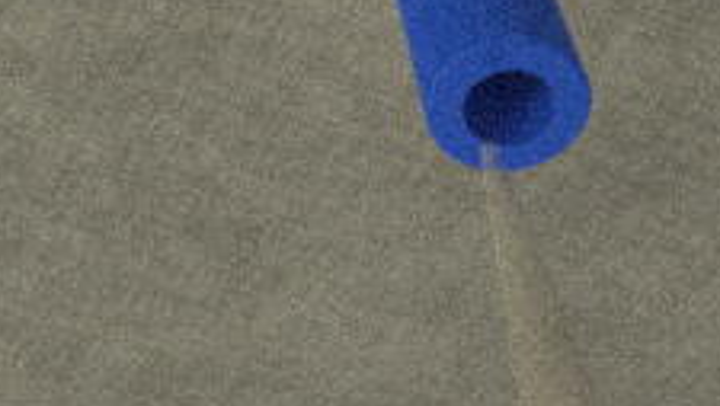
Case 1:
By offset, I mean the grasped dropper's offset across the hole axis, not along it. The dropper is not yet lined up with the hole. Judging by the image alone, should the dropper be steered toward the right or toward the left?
Toward the right
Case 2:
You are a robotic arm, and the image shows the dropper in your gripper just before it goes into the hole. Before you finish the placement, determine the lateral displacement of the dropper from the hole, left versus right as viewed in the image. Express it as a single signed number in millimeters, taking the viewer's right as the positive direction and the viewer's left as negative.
-2.9 mm
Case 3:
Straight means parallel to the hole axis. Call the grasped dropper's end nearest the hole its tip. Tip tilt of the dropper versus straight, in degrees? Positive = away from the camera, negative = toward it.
+3°
